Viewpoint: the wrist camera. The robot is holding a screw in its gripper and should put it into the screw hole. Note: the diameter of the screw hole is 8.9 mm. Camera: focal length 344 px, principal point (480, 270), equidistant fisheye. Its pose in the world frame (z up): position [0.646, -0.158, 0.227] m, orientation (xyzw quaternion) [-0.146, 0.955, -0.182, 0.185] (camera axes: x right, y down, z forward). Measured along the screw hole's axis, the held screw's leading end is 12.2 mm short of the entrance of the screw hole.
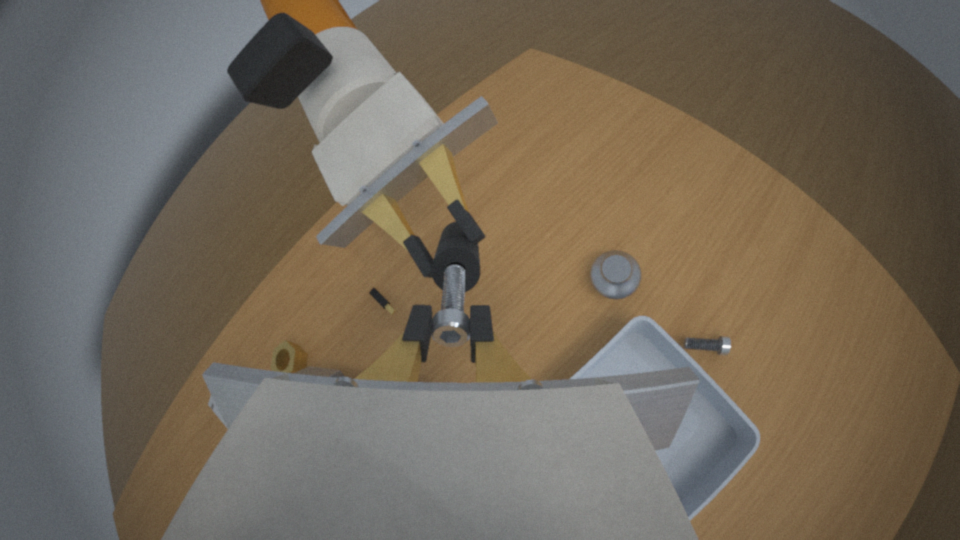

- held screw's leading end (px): (455, 272)
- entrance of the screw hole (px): (455, 271)
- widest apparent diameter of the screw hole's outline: 21 px
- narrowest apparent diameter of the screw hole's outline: 20 px
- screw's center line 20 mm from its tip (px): (452, 310)
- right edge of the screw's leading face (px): (465, 273)
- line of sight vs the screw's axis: 40°
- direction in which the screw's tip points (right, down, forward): [-0.01, -0.64, 0.77]
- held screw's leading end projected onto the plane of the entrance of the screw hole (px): (456, 261)
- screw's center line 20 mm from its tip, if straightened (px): (452, 294)
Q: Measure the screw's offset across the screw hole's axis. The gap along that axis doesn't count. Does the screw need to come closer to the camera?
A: No.
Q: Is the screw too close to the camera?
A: Yes.
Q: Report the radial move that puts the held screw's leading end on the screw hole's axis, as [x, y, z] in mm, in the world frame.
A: [0.1, 3.3, -2.9]
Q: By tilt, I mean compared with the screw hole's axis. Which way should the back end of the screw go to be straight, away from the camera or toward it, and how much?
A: Toward the camera, 19 degrees.
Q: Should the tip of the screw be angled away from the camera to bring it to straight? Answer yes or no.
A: yes
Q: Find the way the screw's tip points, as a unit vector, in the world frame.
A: [0.45, -0.79, -0.41]
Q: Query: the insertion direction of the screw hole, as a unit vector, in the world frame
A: [0.48, -0.58, -0.66]
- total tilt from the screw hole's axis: 19°
